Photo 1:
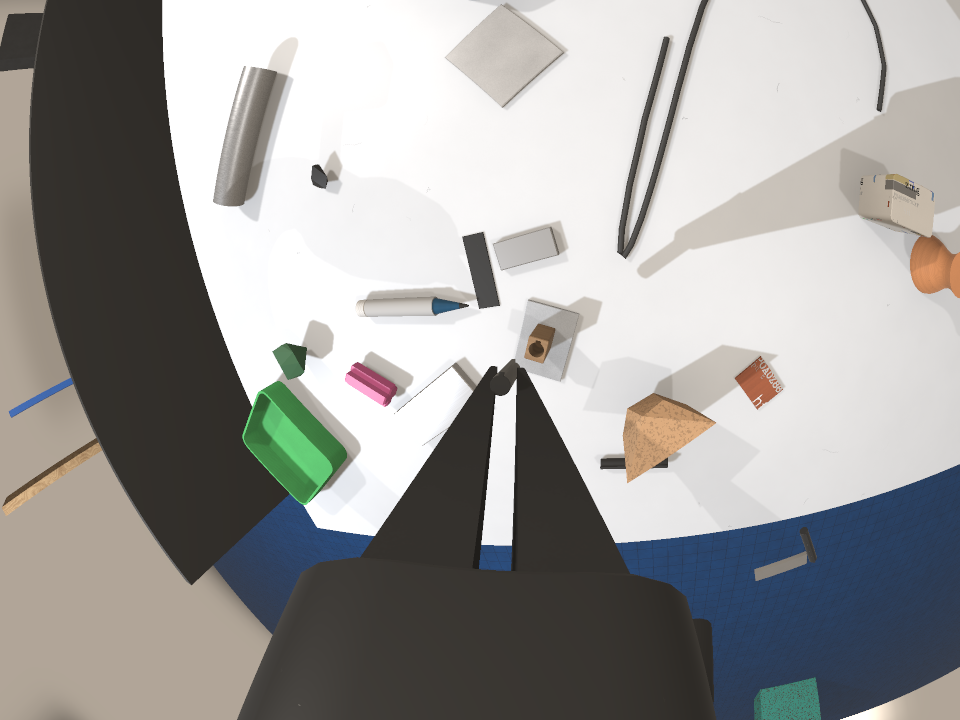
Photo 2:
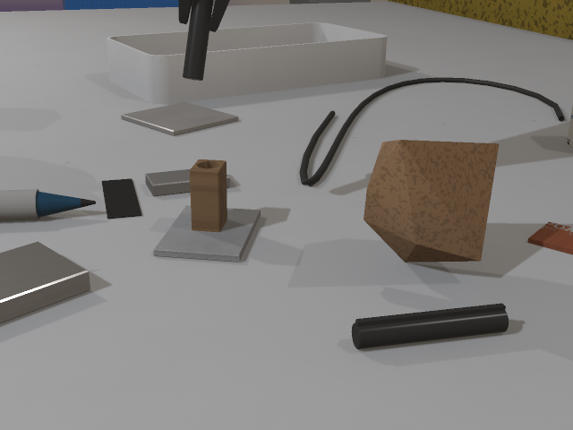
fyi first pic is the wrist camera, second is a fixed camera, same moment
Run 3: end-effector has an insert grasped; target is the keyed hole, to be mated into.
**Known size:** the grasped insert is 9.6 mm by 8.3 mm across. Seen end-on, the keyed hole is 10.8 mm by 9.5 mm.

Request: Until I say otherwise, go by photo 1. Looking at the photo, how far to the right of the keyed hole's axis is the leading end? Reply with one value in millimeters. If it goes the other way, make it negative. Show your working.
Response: Leading end at (512, 369), keyed hole at (536, 350)
Gap along the axis ≈ 35.7 mm
Pushed straight in, it lands at (527, 346)
Its miss has a component of 8.8 px to the left
Scale that way ≈ 1.63 px/mm
Offset = 8.8 / 1.63 = 5.4 mm
=> -5.4

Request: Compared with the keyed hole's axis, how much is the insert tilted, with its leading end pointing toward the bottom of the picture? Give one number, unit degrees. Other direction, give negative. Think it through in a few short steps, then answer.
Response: Leading end at (512, 369)
50 mm back along its center line: (500, 385)
If it were straight, that would be at (481, 416)
The difference has a component of 30.5 px toward the top of the picture
At about 2.18 px/mm, that's 30.5 / 2.18 = 14.0 mm
Its rear end leans asin(14.0 / 50) = 16° that way, so its leading end points toward the bottom of the picture
=> 16
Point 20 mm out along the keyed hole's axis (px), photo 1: (529, 362)
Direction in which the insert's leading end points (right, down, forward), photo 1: [0.18, -0.10, 0.98]
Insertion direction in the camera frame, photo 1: [0.33, -0.36, 0.87]
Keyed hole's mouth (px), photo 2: (208, 165)
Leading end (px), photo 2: (192, 78)
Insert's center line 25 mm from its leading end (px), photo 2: (200, 15)
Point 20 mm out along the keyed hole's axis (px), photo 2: (207, 118)
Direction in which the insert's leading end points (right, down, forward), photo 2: [-0.14, 0.99, 0.09]
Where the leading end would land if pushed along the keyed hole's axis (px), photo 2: (195, 164)
